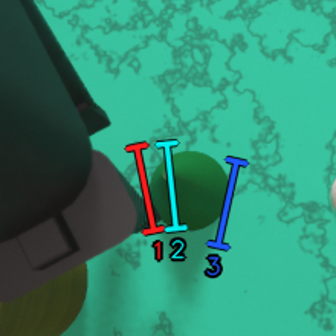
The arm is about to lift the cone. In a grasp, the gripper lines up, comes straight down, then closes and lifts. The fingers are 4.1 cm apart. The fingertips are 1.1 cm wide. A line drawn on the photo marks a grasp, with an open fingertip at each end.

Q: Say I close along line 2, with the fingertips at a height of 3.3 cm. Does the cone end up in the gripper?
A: Yes.
